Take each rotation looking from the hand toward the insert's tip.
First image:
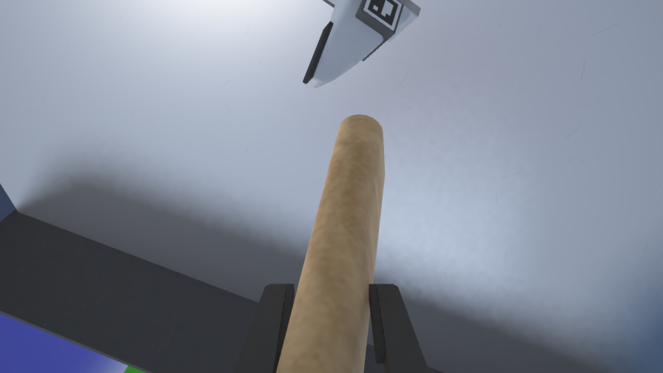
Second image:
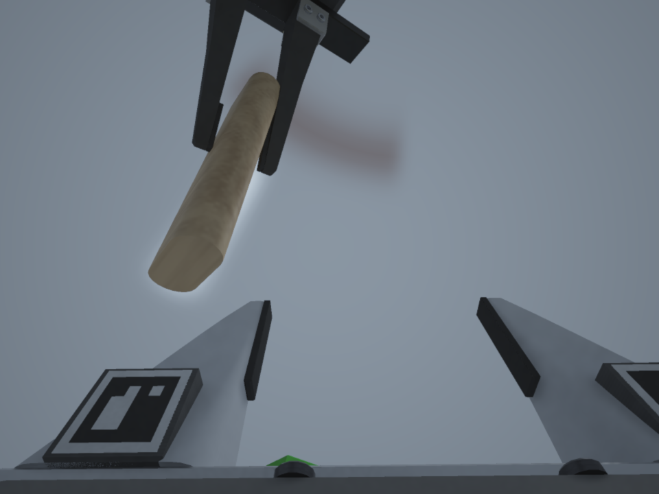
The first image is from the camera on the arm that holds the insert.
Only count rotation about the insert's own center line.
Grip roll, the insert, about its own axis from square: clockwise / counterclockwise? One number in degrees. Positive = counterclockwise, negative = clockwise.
7

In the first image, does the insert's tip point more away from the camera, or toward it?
Away
